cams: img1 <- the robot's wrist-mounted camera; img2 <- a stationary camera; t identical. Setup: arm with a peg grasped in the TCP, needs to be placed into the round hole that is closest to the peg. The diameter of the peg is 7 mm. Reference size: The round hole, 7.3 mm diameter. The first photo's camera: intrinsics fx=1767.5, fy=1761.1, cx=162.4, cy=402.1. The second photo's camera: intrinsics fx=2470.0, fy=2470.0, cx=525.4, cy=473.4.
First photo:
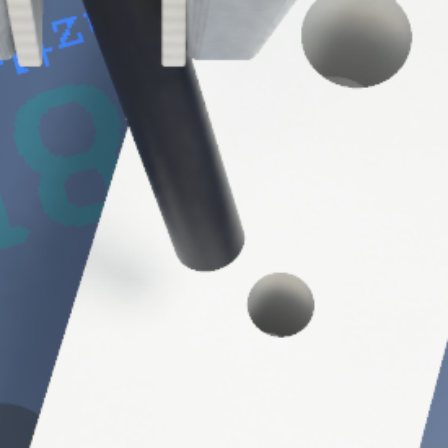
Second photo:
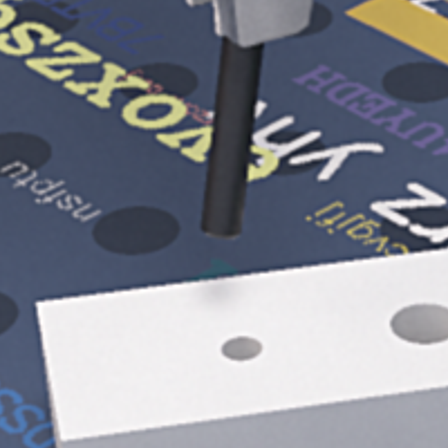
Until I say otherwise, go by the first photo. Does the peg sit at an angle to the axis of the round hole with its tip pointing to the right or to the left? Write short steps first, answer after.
Tip at [210, 245]
30 mm back along its center line: [144, 48]
If it were straight, that would be at [220, 136]
The difference has a component of 91.8 px to the left
At about 12.17 px/mm, that's 91.8 / 12.17 = 7.5 mm
Its back end leans asin(7.5 / 30) = 14° that way, so its tip points to the right
So: Right
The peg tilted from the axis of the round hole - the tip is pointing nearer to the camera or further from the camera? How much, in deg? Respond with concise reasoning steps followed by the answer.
Tip at [210, 245]
30 mm back along its center line: [144, 48]
If it were straight, that would be at [220, 136]
The difference has a component of 83.7 px further from the camera
At about 11.45 px/mm, that's 83.7 / 11.45 = 7.3 mm
Its back end leans asin(7.3 / 30) = 14° that way, so its tip points nearer to the camera
So: Nearer, 14°
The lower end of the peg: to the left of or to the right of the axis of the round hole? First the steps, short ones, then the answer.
Tip at [210, 245], round hole at [280, 304]
Gap along the axis ≈ 18.6 mm
Pushed straight in, it lands at [206, 296]
Its miss has a component of 74.9 px to the left
Scale that way ≈ 9.27 px/mm
Offset = 74.9 / 9.27 = 8.1 mm
So: Left
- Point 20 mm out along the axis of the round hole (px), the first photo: [294, 250]
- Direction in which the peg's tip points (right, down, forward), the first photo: [0.21, 0.47, 0.86]
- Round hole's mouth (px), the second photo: [241, 348]
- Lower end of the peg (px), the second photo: [220, 234]
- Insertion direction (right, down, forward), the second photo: [-0.02, 0.77, 0.64]
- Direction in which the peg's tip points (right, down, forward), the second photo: [-0.16, 0.93, 0.35]
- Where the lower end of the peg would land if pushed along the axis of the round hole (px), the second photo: [226, 323]
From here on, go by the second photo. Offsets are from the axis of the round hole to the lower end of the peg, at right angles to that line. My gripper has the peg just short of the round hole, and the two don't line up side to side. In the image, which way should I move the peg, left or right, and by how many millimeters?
Right, 2.2 mm
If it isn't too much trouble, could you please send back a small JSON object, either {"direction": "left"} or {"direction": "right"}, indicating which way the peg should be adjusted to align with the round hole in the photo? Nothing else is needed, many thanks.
{"direction": "right"}
